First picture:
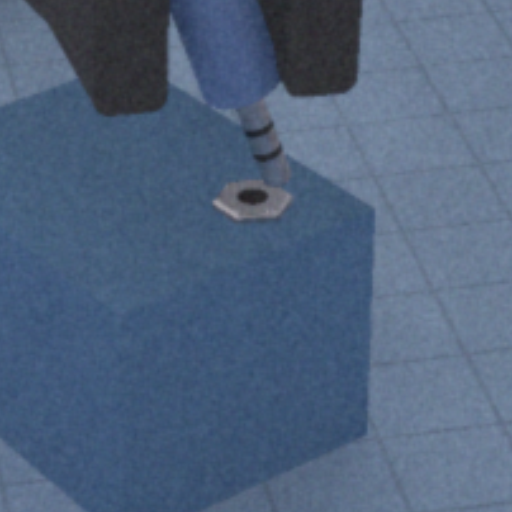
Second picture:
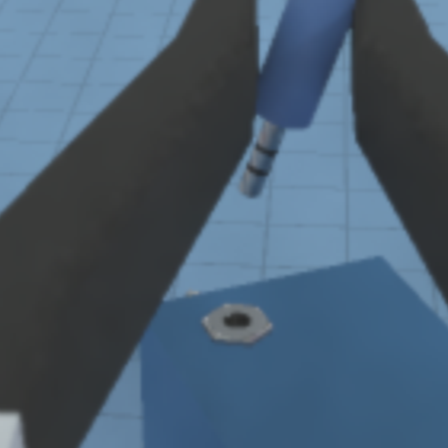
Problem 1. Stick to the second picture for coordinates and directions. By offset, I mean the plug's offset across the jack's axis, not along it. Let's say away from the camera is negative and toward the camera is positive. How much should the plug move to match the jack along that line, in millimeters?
+16 mm

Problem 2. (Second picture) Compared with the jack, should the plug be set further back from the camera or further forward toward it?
Further forward

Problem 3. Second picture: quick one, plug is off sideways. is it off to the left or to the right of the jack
to the right

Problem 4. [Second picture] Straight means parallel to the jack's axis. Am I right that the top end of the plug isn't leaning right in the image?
No

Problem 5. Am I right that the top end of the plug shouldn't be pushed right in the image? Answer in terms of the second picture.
Yes

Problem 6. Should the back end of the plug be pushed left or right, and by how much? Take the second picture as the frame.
Left, 18°
